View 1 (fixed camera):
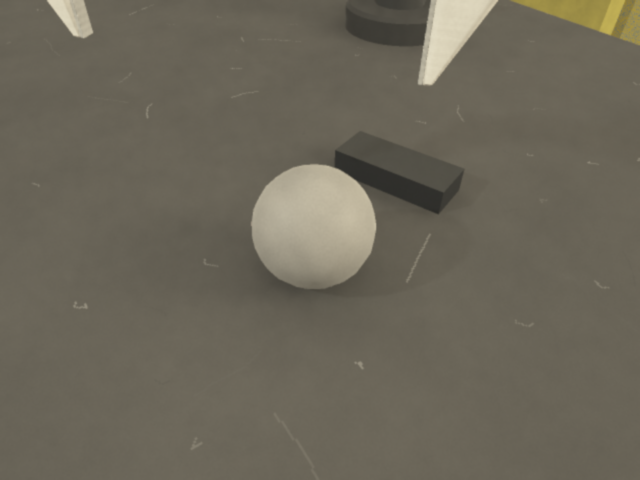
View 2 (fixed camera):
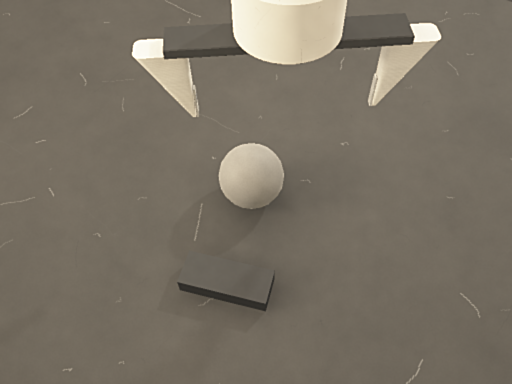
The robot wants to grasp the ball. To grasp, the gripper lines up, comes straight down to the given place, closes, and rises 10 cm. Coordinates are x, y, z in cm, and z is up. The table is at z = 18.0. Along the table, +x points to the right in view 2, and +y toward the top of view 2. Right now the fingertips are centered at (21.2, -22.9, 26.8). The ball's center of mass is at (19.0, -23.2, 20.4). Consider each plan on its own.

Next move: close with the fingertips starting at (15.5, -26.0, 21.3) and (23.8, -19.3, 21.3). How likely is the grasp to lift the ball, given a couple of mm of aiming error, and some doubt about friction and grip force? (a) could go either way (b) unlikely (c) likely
a

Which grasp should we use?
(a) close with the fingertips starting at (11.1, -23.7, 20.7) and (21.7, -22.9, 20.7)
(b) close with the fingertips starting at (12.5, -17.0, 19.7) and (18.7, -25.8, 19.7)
(a)

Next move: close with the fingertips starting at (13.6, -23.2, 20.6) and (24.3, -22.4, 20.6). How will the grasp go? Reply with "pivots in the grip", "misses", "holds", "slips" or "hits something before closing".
holds

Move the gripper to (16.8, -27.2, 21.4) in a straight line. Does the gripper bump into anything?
No.

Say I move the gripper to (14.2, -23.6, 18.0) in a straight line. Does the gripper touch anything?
Yes

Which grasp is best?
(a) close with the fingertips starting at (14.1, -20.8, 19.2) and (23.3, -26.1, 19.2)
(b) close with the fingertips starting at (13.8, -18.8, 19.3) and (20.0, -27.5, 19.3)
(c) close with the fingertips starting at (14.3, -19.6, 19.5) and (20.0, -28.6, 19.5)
(a)

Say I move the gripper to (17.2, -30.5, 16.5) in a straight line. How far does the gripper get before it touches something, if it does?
About 11.5 cm

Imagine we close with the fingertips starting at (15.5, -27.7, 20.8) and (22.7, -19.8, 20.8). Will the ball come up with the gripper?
Yes

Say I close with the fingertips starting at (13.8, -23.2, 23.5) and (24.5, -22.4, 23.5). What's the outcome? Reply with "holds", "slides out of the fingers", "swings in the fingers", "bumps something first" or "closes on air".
closes on air

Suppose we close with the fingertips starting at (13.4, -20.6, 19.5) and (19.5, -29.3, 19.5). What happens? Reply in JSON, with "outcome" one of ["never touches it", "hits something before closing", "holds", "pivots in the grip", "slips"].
{"outcome": "never touches it"}

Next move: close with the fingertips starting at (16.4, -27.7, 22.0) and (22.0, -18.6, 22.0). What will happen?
It slips out of the fingers as they lift.
